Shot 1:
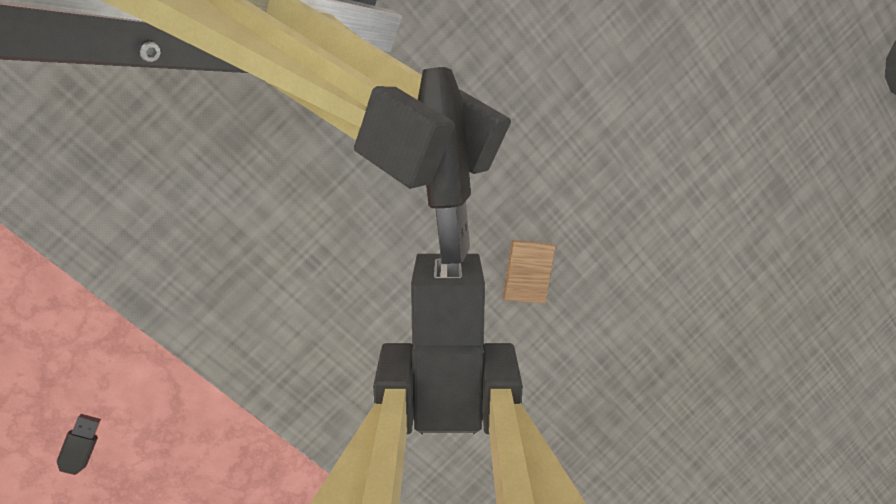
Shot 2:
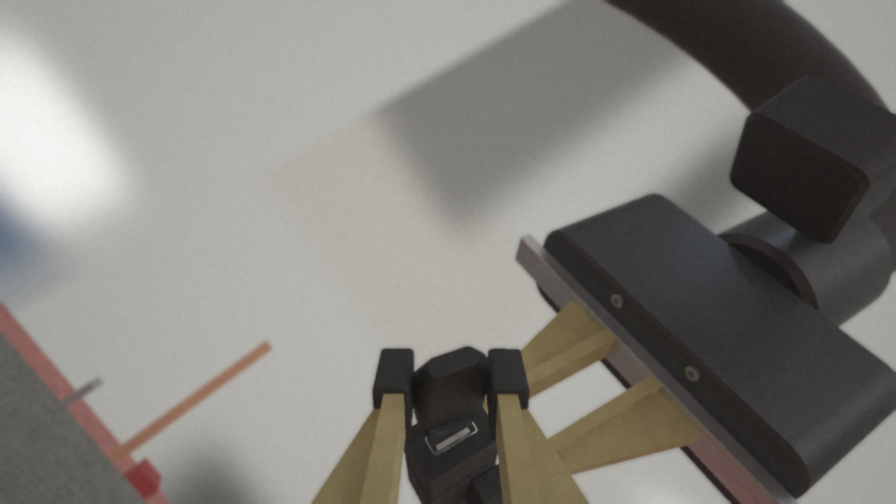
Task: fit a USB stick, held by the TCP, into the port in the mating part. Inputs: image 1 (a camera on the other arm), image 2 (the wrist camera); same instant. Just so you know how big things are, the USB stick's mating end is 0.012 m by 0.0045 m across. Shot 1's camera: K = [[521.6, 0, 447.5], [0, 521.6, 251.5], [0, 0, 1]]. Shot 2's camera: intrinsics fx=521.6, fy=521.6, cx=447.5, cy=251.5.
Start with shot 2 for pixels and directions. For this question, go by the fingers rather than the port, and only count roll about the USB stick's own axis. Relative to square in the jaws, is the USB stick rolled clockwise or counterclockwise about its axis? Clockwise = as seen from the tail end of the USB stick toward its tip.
Counterclockwise

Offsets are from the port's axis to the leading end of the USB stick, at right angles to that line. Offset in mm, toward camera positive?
-2 mm

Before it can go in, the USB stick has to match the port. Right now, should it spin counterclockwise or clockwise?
counterclockwise

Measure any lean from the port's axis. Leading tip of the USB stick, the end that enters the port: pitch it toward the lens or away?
Toward the lens

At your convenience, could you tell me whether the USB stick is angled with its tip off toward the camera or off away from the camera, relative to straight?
Away

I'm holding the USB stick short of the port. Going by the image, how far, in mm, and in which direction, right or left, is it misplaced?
1 mm, left

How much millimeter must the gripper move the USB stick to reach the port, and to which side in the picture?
1 mm to the right

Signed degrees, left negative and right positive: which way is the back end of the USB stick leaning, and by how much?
+2°
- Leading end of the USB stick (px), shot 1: (456, 256)
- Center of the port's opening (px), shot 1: (447, 267)
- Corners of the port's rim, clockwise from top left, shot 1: (437, 259), (458, 259), (459, 277), (436, 277)
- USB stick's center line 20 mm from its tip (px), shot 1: (447, 163)
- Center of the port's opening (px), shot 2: (451, 434)
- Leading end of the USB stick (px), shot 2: (447, 424)
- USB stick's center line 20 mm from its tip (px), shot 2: (450, 395)
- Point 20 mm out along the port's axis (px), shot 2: (452, 398)
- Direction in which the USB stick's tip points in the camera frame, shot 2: [-0.03, 0.59, 0.81]
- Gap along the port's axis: 3 mm
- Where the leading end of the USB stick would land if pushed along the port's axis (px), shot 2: (447, 428)
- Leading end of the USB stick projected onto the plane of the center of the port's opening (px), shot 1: (456, 267)

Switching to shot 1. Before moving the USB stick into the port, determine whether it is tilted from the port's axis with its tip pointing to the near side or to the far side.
Near side

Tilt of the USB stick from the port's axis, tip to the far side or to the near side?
Near side

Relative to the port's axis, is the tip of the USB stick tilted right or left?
Right

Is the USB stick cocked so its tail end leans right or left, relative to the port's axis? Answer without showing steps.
Left
